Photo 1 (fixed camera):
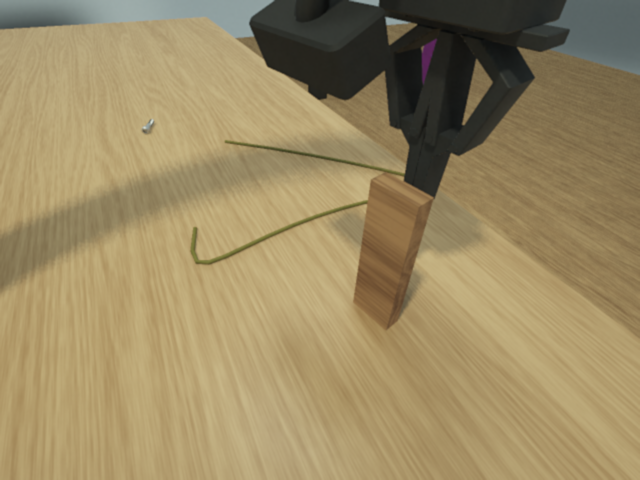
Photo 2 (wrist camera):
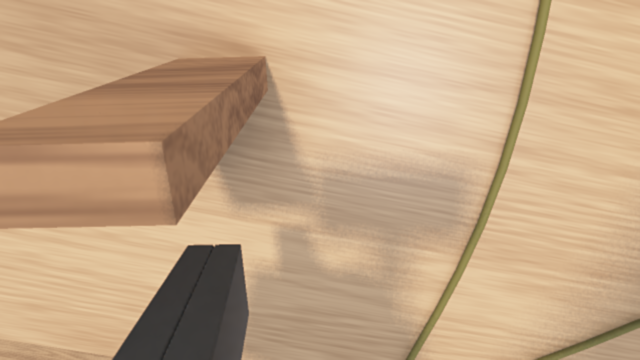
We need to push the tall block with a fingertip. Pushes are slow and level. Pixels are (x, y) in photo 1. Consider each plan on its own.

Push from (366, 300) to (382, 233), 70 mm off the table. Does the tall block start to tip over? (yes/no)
yes

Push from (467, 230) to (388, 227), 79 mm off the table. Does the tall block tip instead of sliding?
Yes
